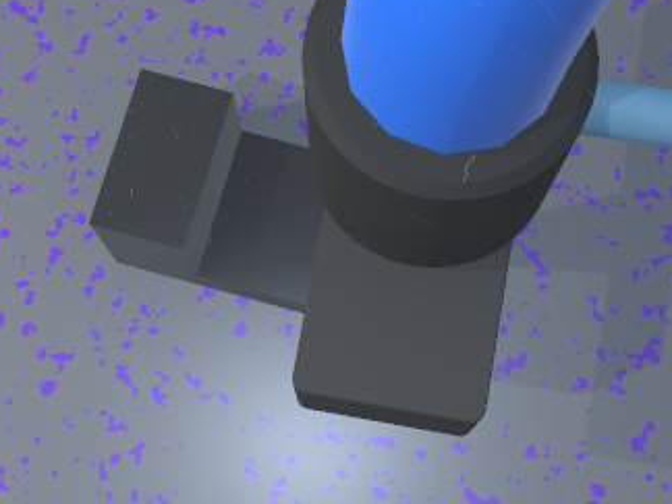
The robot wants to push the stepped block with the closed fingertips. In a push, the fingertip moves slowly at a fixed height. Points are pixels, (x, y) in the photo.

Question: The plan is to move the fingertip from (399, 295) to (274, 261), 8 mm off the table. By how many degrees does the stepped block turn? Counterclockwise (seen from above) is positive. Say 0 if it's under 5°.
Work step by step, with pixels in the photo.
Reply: In the photo, it goes mostly left.
The center of mass is at (206, 194). Projected to the push's height, it's at (209, 205).
The push's line passes below the center of mass.
Pushing left, below the center of mass, turns it clockwise.
Answer: -6
